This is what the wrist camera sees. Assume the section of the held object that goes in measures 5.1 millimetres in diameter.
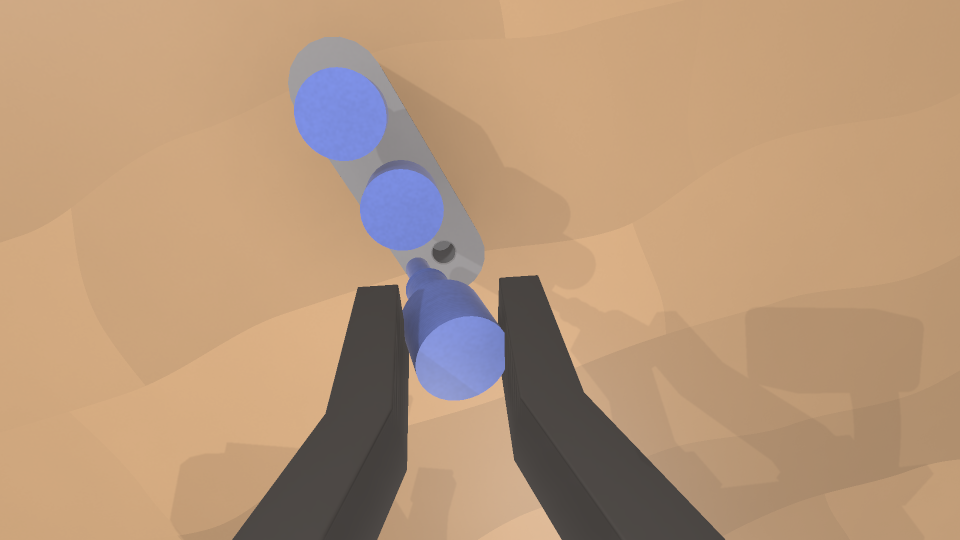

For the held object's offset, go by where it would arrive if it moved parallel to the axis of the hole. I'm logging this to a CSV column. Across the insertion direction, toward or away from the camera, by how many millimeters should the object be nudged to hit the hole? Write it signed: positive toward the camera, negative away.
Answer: -1.2
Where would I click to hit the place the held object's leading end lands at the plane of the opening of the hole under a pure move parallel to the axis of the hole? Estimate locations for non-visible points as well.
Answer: [415, 252]
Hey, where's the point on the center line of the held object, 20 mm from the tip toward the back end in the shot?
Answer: [437, 307]
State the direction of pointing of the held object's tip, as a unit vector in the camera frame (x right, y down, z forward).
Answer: [-0.30, -0.37, 0.88]
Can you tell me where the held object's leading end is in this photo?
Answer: [417, 267]
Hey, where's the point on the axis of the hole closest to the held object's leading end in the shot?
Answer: [448, 267]
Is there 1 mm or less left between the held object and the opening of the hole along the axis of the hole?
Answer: no
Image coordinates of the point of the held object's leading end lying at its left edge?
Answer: [405, 270]
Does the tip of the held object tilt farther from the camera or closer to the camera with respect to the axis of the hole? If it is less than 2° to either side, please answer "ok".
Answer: closer
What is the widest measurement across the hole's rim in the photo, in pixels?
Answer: 23
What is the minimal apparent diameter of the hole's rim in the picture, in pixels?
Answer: 22
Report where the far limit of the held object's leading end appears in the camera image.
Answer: [419, 278]
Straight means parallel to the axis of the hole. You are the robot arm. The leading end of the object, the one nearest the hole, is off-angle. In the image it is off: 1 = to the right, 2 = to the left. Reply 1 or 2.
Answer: 2
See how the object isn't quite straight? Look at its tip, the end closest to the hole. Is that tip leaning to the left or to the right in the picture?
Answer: Left
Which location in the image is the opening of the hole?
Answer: [443, 252]
